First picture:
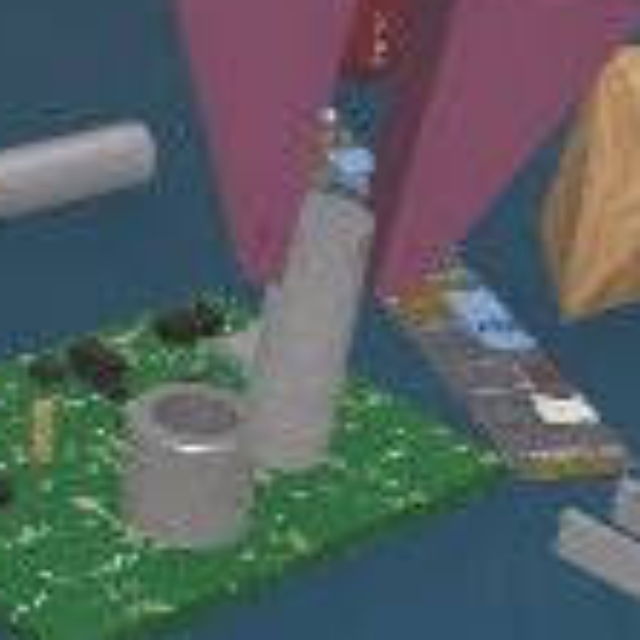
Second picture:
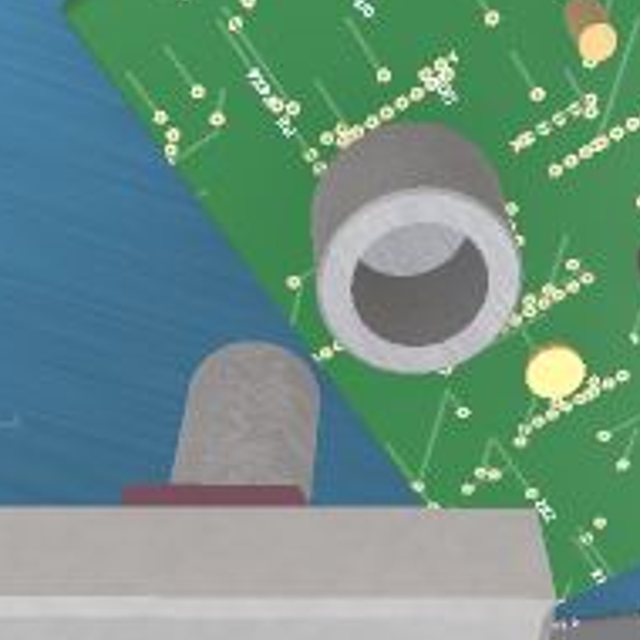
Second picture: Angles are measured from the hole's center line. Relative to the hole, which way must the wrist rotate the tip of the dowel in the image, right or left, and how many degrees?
Left, 5 degrees
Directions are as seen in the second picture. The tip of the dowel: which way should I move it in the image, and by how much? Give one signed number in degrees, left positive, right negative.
5°
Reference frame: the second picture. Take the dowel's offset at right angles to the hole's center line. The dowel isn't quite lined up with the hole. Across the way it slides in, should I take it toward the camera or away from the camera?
toward
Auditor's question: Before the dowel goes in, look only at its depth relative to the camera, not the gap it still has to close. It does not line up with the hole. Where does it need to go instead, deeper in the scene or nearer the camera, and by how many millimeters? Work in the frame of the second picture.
Nearer the camera, 6.9 mm
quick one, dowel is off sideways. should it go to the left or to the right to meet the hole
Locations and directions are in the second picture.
to the right
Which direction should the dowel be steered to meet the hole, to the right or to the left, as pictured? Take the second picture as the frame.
It should be steered to the right.
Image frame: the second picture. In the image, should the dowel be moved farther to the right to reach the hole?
Yes
